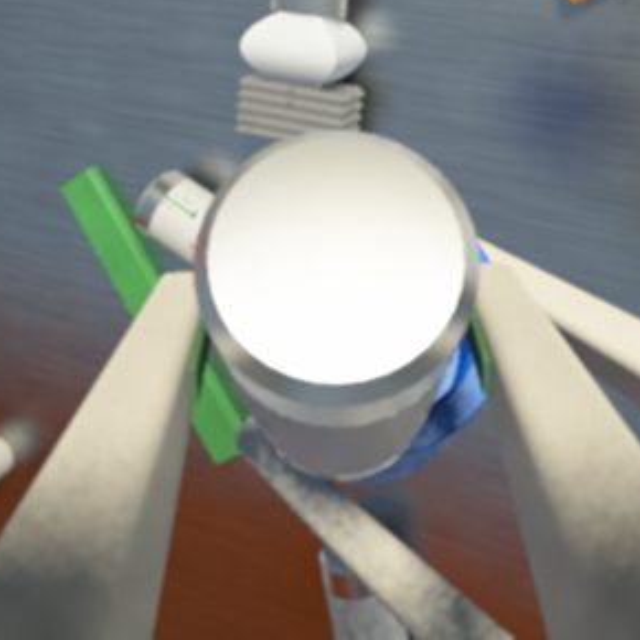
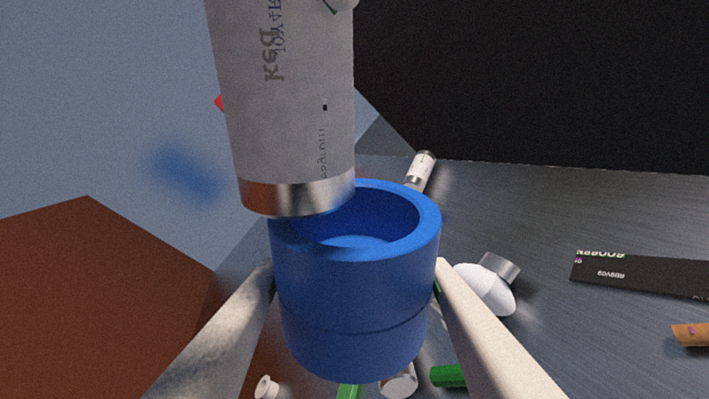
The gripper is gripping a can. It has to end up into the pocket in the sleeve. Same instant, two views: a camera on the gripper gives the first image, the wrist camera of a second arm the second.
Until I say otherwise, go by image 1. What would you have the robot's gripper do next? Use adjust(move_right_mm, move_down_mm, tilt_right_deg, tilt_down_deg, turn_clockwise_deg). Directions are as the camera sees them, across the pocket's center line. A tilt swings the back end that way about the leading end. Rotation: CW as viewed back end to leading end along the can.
adjust(6.4, -14.3, 2, 0, 0)
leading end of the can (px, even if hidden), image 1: (339, 384)
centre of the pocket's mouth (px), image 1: (372, 310)
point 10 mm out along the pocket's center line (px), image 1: (375, 294)
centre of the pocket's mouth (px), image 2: (354, 208)
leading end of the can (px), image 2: (300, 197)
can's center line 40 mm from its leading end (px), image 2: (284, 33)
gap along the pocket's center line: 5 mm
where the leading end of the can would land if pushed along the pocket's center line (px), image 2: (301, 214)
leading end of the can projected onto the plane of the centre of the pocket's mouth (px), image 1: (339, 390)
